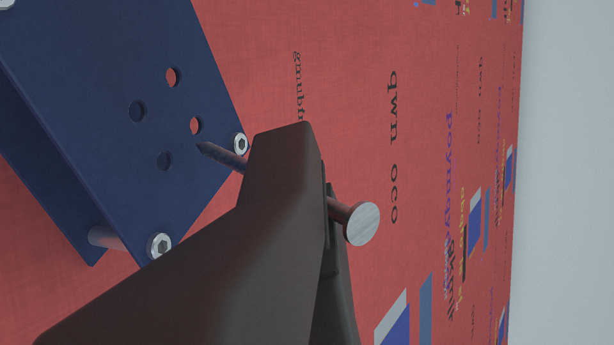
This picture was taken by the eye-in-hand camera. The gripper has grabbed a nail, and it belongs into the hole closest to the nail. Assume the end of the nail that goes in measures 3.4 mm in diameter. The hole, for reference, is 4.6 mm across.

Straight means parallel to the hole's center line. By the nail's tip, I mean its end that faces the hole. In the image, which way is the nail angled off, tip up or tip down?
Tip up

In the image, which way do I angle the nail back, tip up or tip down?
Tip down

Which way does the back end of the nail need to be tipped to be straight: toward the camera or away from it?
The back end needs to be tipped away from the camera.

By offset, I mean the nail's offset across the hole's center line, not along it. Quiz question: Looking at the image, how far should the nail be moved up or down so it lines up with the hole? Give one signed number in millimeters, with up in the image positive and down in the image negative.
+4.3 mm

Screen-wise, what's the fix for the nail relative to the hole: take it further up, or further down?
Take it further up on the screen.

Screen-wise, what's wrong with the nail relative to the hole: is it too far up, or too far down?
It's too far down on the screen.

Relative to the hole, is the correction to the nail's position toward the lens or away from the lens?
Away from the lens

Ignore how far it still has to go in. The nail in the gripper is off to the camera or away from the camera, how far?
To the camera, 2.0 mm.
